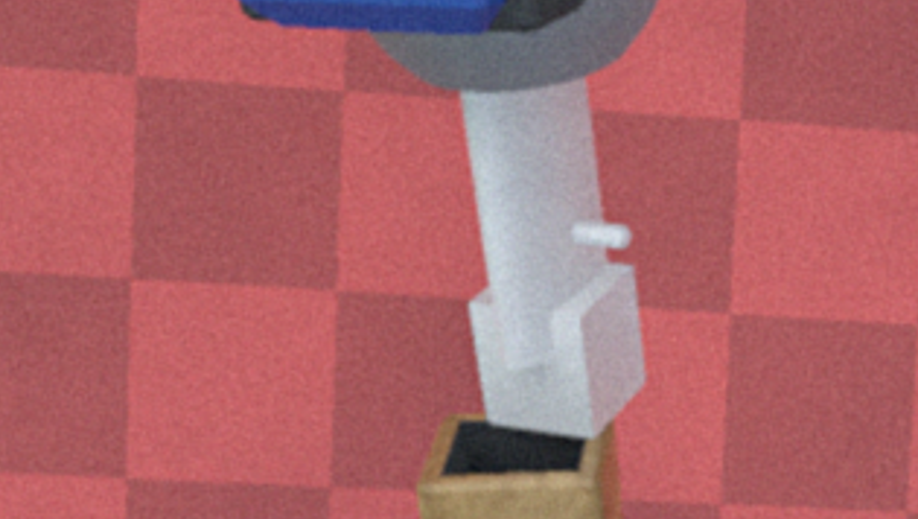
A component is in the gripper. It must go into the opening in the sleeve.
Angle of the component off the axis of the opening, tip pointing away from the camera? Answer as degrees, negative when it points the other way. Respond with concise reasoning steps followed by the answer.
If it were straight, the component would be seen about 67° from end-on
It's seen about 62° from end-on
Its tail end leans 67 - 62 = 5° towards the camera, so its tip points away from the camera
Answer: 5
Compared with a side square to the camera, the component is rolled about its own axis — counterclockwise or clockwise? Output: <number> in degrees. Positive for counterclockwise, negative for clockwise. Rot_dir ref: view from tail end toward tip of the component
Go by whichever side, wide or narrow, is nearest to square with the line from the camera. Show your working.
Across its tip, its midline runs from (516, 397) to (621, 412)
Square to the camera, that would run from (509, 412) to (626, 397)
So it's rolled about 31° clockwise
Answer: -31
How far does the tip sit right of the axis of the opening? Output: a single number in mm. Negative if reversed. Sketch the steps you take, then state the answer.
Tip at (568, 404), opening at (517, 445)
Gap along the axis ≈ 0.5 mm
Pushed straight in, it lands at (569, 412)
Its miss has a component of 54.4 px right
Scale that way ≈ 15.2 px/mm
Offset = 54.4 / 15.2 = 3.6 mm
Answer: 3.6
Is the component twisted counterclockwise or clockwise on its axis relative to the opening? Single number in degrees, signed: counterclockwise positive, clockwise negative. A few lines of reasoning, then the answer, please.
Across its tip, its midline runs from (516, 397) to (621, 412)
Matched to the opening, that would run from (509, 408) to (626, 401)
So it's rolled about 22° clockwise
Answer: -22
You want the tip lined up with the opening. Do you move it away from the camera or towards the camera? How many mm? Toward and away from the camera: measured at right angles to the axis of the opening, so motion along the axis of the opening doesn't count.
4.6 mm towards
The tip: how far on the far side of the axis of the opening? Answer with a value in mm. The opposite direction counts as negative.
4.6
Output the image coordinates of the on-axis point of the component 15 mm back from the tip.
(540, 198)
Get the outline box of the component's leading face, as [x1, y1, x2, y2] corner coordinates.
[488, 371, 646, 440]
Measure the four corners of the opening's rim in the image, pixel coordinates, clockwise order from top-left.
(461, 421), (589, 416), (577, 470), (442, 475)
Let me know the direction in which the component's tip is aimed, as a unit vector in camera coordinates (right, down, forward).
[0.04, 0.85, 0.53]
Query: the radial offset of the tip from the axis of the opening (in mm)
5.9
